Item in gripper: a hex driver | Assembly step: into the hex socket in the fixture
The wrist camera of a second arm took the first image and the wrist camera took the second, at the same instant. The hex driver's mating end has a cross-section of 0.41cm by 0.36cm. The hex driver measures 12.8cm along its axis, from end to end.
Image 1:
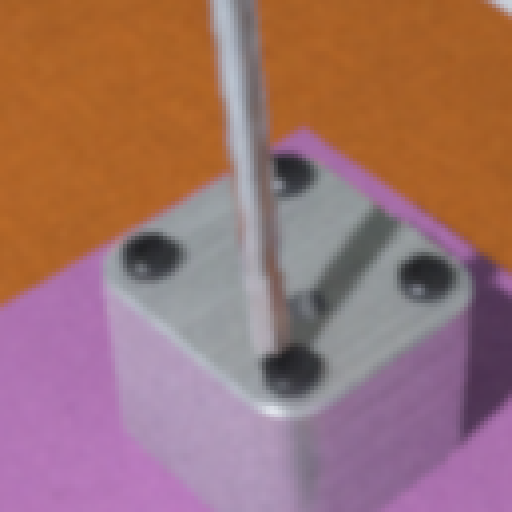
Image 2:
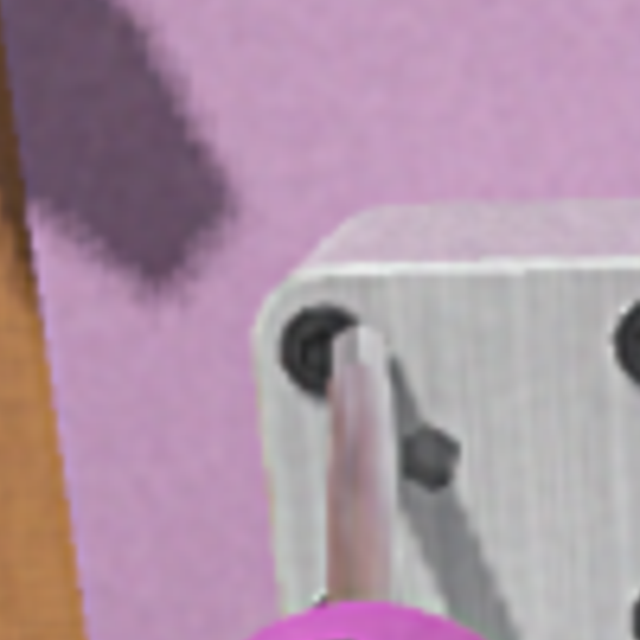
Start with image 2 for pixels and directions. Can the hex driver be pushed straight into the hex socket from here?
No. Swing the hex driver's back end 10° left and 4° toward the top of the picture, pivoting on its tip. Move the hex driver 3.9 mm right and 8.0 mm toward the bottom of the picture. Then guide it straight in.
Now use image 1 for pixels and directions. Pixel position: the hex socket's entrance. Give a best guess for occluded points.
[306, 305]
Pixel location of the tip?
[271, 343]
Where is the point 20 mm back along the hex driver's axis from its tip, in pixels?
[253, 182]
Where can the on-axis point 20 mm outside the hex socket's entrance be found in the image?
[304, 168]
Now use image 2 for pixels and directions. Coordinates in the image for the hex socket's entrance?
[430, 458]
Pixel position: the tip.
[359, 352]
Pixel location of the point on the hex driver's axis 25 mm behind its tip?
[362, 464]
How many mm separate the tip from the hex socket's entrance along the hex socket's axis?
2.9 mm
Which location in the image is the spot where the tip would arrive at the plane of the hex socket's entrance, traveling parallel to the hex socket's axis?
[367, 343]
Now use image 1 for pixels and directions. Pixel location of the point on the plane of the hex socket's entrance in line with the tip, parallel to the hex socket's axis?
[272, 362]
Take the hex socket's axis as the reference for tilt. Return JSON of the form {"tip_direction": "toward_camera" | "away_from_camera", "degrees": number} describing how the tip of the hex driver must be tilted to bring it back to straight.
{"tip_direction": "away_from_camera", "degrees": 10}
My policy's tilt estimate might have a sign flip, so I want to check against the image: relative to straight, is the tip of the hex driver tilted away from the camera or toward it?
The tip is tilted toward the camera.
